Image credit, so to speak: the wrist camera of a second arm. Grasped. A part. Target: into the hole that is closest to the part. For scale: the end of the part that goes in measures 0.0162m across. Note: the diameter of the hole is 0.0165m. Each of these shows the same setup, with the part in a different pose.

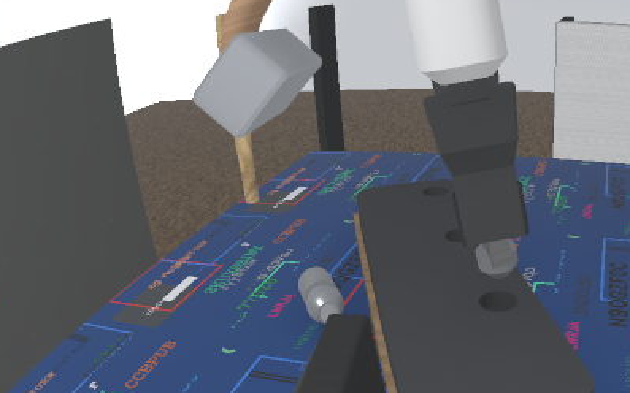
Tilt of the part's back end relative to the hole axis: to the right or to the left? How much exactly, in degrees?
Left, 9°
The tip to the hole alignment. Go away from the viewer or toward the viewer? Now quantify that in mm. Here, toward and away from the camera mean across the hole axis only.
Toward, 4.9 mm
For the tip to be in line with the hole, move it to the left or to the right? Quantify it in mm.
Left, 1.0 mm
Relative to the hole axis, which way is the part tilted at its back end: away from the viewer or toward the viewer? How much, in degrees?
Toward, 4°
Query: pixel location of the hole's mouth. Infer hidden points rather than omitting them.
(498, 301)
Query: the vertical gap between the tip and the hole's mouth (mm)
9.9 mm

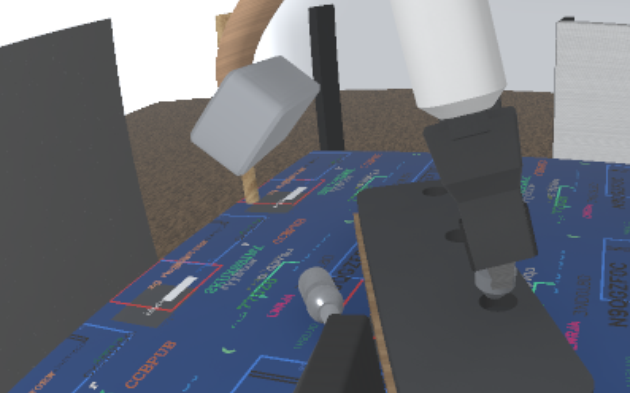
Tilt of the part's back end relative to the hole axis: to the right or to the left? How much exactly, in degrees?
Right, 6°
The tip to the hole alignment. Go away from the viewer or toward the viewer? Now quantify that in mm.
0.0 mm
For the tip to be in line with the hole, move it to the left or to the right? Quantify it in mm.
Right, 1.9 mm
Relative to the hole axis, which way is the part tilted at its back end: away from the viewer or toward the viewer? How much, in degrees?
Toward, 5°
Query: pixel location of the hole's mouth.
(498, 301)
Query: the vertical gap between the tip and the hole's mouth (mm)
3.4 mm

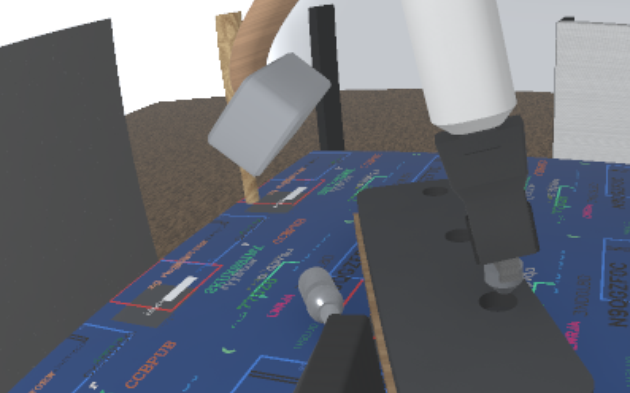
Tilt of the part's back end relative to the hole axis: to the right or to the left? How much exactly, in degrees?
Left, 2°
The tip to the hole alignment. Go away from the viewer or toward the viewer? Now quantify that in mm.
Toward, 8.8 mm
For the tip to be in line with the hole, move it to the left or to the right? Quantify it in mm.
Left, 2.7 mm
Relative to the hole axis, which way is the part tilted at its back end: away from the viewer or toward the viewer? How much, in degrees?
Toward, 1°
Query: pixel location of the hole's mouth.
(498, 301)
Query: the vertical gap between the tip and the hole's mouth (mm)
0.3 mm

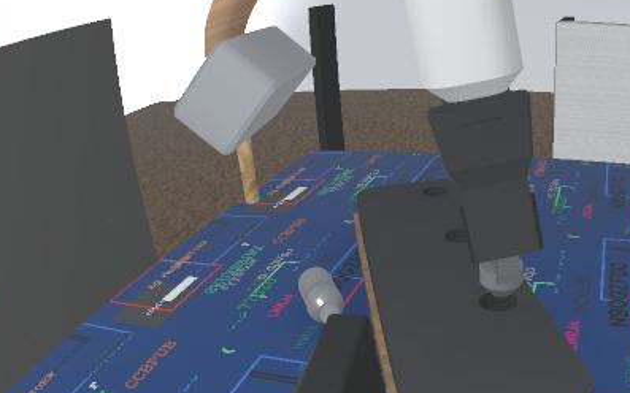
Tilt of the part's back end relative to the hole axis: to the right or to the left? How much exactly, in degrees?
Right, 1°
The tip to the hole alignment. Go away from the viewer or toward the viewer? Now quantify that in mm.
Away, 13.4 mm
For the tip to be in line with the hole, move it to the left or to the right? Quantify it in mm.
Left, 1.2 mm
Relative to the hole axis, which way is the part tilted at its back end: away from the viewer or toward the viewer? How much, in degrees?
0°
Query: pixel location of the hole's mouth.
(498, 301)
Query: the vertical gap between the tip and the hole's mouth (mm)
11.9 mm

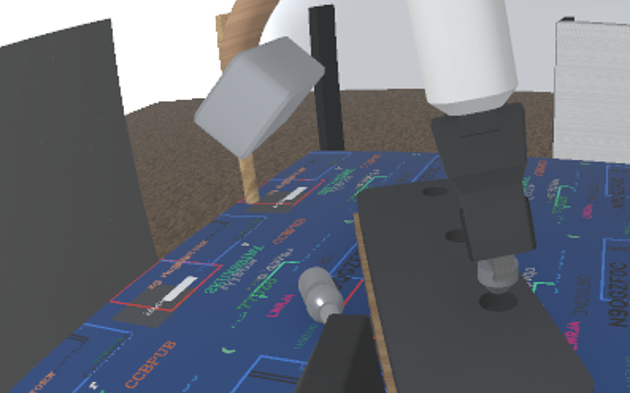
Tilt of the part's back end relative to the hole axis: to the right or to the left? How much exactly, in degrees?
0°
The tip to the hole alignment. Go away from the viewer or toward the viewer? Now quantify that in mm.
0.0 mm
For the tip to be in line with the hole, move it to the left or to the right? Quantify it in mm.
0.0 mm
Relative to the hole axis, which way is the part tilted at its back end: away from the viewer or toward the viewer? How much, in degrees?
0°
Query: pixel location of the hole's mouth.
(498, 301)
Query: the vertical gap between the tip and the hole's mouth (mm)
5.5 mm

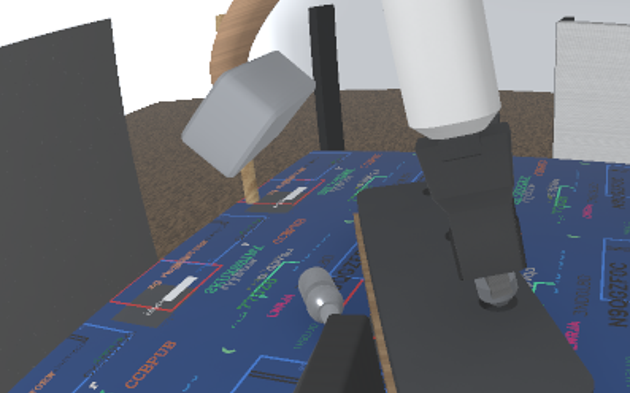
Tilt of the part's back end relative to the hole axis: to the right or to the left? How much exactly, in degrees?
Left, 11°
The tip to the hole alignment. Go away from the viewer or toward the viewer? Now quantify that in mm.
Away, 1.5 mm
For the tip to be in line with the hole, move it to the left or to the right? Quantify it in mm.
Left, 1.1 mm
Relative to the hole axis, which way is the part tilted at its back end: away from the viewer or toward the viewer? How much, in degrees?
Toward, 7°
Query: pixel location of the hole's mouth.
(498, 301)
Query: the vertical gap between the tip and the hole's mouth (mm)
0.9 mm

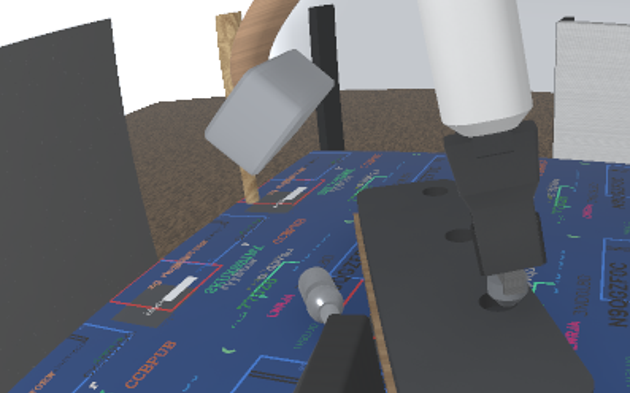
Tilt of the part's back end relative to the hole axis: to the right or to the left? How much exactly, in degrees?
0°
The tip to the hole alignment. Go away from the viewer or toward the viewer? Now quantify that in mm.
Away, 1.4 mm
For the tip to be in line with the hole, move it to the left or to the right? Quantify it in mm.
Left, 3.8 mm
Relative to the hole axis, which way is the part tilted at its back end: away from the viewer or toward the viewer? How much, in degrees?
0°
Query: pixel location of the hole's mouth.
(498, 301)
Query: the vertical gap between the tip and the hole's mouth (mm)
0.2 mm

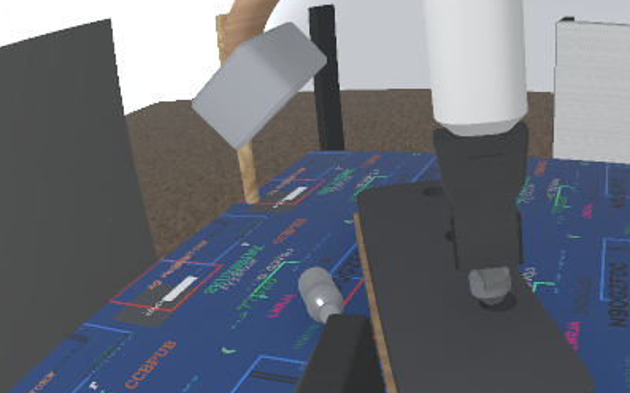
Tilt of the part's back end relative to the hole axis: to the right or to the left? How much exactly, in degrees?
Left, 7°
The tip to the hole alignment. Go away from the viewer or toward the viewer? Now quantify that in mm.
Away, 3.0 mm
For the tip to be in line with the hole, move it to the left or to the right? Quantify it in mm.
Right, 2.1 mm
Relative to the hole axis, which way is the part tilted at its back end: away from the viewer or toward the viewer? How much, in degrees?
Away, 2°
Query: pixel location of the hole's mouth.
(498, 301)
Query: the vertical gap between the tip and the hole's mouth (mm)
2.1 mm
